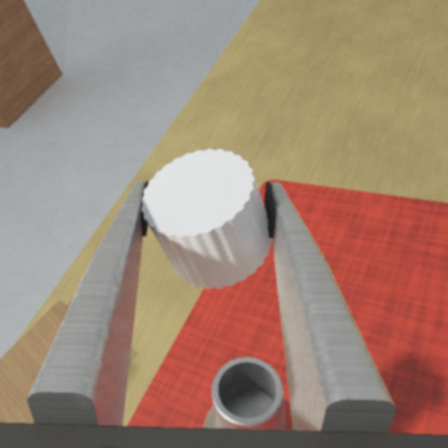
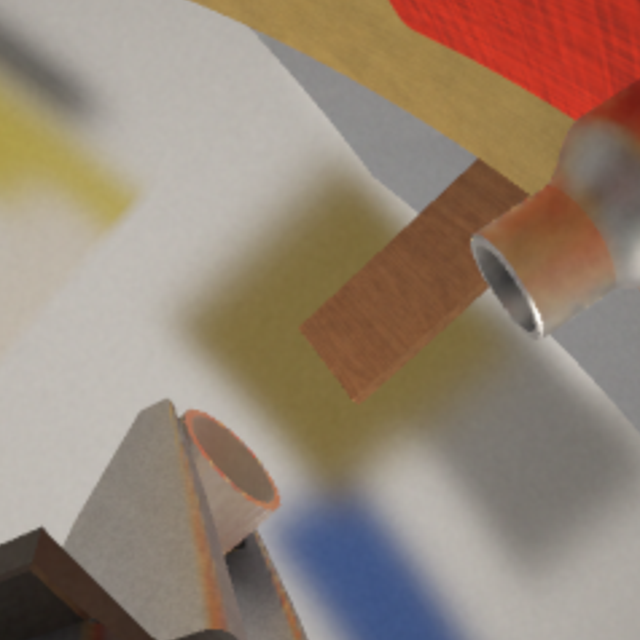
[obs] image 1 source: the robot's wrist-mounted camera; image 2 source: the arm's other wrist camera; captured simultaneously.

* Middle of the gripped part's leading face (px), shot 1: (219, 242)
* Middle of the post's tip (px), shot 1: (246, 388)
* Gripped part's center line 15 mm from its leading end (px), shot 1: (204, 208)
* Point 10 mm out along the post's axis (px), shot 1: (244, 373)
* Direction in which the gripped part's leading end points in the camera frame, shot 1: [0.31, 0.72, 0.62]
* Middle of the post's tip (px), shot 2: (505, 288)
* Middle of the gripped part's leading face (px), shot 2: (234, 458)
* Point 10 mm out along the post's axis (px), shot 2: (466, 314)
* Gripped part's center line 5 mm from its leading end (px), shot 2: (218, 472)
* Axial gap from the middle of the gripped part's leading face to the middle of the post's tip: 69.3 mm
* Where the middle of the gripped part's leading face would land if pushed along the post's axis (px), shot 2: (497, 289)
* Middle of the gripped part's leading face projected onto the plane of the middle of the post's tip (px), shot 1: (238, 374)
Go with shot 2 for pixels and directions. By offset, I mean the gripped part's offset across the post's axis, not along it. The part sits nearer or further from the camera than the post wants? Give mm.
Further, 6.1 mm.
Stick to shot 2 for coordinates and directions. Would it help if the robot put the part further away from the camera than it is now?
No
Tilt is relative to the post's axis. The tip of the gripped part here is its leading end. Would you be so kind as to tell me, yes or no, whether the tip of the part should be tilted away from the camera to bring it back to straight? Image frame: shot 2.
Yes
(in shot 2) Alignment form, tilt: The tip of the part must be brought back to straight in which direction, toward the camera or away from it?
The tip must be brought back 2° away from the camera.
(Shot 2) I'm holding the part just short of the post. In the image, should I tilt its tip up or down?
Down
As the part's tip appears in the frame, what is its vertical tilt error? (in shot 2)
Tip tilted up
